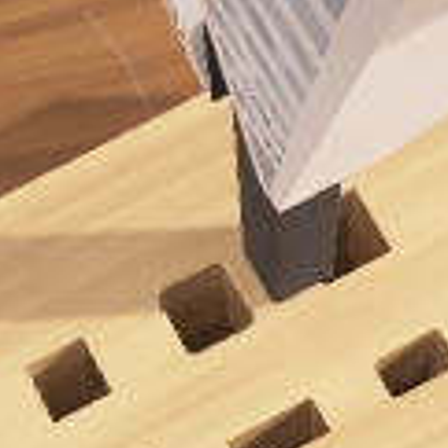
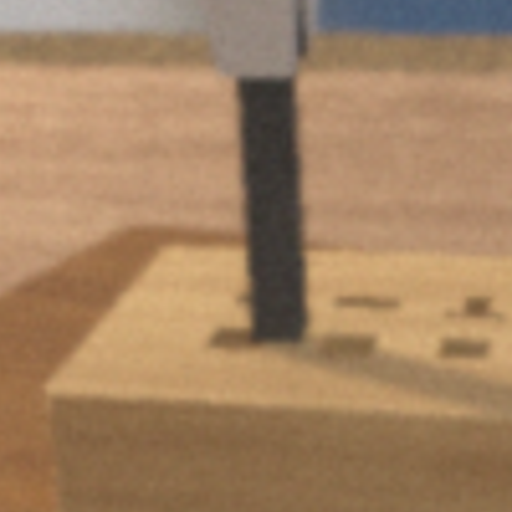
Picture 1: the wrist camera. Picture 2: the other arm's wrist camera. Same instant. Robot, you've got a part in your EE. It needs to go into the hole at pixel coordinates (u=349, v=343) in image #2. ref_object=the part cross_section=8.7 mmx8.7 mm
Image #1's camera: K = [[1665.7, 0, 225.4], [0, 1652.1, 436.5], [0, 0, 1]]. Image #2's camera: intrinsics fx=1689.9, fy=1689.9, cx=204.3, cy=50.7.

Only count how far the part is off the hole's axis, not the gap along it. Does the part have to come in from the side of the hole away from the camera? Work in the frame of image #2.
Yes

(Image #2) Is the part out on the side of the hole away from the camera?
Yes

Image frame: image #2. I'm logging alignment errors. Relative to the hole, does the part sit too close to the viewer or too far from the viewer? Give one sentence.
It sits too far from the viewer.

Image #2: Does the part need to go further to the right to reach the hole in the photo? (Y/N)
Y
